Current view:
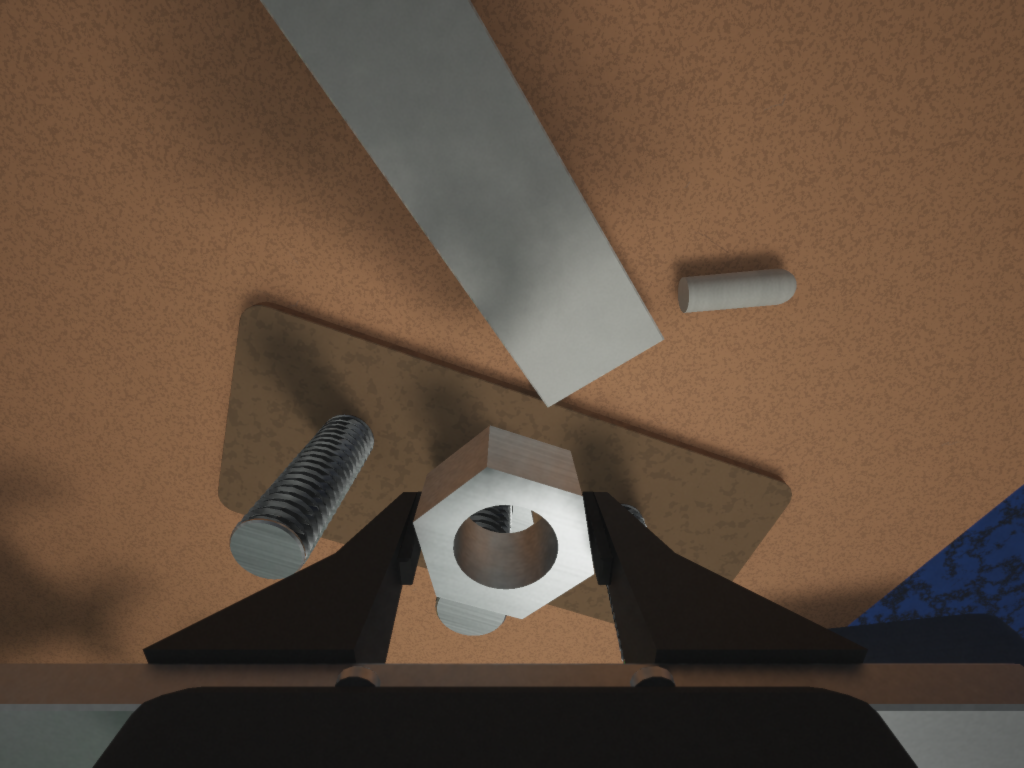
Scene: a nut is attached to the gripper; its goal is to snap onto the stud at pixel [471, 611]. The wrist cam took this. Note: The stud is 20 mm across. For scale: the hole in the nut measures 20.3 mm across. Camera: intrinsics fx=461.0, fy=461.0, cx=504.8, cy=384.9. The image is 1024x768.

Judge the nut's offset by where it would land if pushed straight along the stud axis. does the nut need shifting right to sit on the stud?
no

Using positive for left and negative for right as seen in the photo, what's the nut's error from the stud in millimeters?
-5.6 mm

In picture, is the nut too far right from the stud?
Yes

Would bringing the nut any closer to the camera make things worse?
Yes

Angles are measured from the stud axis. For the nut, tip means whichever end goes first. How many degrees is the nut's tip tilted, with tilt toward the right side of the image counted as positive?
-2°

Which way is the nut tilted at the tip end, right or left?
Left
